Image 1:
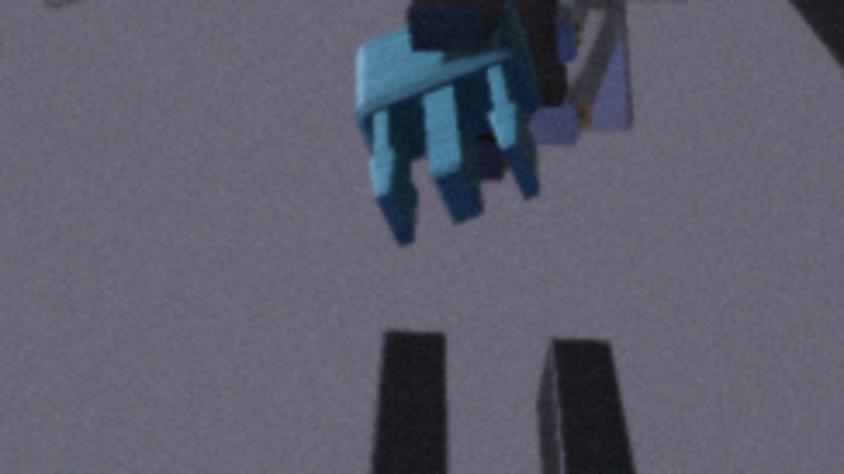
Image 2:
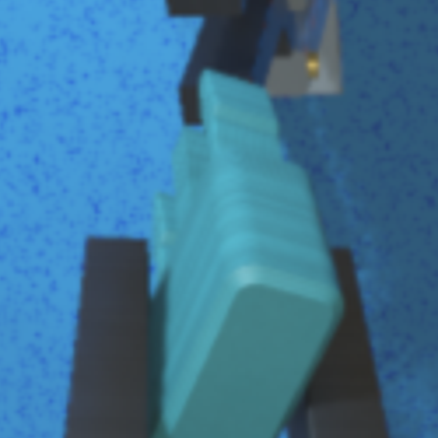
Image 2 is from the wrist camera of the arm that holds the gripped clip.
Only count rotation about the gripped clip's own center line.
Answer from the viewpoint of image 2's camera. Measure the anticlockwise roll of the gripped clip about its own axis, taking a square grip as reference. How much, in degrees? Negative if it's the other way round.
-15

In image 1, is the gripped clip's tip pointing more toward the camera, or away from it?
Toward
